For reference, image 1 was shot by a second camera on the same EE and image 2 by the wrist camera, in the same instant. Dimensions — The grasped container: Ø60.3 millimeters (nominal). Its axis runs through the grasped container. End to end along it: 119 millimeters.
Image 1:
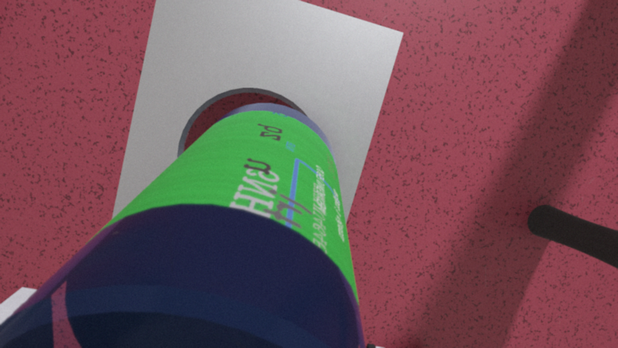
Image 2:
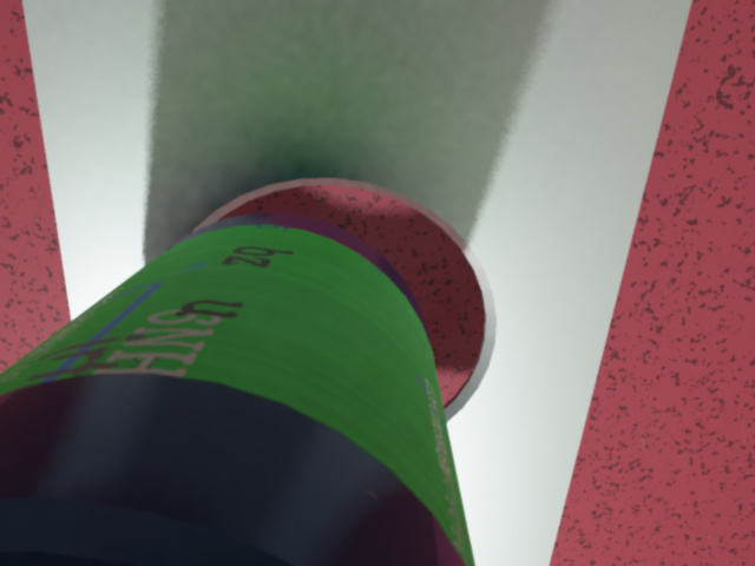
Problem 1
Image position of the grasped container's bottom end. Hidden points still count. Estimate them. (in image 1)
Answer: (268, 169)
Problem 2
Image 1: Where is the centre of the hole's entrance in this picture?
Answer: (251, 162)
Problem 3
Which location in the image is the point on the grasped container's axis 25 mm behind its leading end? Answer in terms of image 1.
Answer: (260, 195)
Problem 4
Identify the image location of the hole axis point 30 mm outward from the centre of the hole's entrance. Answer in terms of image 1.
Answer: (240, 170)
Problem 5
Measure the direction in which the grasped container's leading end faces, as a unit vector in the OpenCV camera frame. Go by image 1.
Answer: [0.02, -0.40, 0.91]
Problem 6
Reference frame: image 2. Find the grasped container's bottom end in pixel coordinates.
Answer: (276, 364)
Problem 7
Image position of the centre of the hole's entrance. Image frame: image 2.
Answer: (328, 334)
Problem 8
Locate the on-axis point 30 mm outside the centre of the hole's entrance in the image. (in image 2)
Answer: (319, 430)
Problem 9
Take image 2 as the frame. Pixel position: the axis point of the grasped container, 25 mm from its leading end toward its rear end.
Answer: (257, 416)
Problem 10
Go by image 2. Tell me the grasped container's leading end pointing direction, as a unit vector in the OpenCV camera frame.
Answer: [0.00, -0.24, 0.97]
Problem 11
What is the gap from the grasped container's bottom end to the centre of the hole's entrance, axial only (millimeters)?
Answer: 11
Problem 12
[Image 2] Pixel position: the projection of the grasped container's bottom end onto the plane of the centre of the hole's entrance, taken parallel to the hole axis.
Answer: (282, 333)
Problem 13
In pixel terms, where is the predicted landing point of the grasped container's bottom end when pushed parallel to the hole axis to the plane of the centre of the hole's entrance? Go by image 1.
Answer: (270, 166)
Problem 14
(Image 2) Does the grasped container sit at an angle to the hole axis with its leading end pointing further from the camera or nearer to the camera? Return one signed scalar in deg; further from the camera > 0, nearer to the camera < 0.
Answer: 16
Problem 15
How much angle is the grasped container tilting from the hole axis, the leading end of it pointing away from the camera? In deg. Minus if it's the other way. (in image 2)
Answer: 16
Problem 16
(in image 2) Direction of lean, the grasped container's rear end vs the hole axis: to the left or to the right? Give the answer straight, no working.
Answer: left
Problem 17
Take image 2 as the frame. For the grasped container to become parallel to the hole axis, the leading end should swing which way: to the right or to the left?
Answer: left
